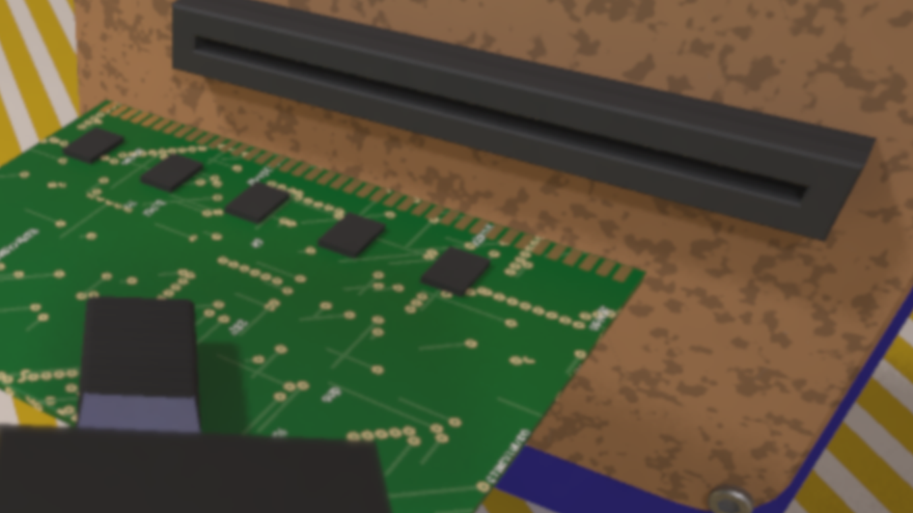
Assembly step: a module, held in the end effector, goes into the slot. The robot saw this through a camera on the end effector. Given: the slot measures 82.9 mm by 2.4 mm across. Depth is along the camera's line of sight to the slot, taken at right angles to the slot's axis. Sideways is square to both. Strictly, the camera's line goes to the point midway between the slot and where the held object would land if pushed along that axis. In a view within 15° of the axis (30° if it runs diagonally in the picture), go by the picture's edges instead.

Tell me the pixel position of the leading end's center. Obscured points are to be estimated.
(340, 178)
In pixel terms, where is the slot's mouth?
(459, 110)
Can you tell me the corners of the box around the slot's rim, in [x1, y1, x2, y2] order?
[200, 37, 796, 201]
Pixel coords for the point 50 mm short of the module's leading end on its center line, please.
(131, 357)
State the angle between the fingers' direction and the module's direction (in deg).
35°
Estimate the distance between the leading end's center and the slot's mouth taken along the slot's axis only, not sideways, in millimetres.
10 mm
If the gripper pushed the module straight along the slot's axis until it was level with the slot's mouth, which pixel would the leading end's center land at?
(372, 143)
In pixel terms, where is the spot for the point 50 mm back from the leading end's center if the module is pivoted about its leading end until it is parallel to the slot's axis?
(150, 385)
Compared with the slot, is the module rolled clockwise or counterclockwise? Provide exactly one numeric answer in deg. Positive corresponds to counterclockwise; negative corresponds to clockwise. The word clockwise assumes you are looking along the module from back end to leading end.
0
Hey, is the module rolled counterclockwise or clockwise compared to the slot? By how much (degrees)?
0°
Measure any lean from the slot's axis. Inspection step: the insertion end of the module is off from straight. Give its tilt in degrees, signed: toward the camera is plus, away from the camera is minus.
-2°
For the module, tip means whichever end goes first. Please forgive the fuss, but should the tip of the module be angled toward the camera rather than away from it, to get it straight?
Yes
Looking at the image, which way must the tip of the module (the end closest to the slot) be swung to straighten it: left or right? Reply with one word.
left
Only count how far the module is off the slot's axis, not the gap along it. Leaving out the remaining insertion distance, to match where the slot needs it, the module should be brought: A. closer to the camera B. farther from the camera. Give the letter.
A
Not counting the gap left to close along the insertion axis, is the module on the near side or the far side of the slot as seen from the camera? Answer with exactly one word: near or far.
far
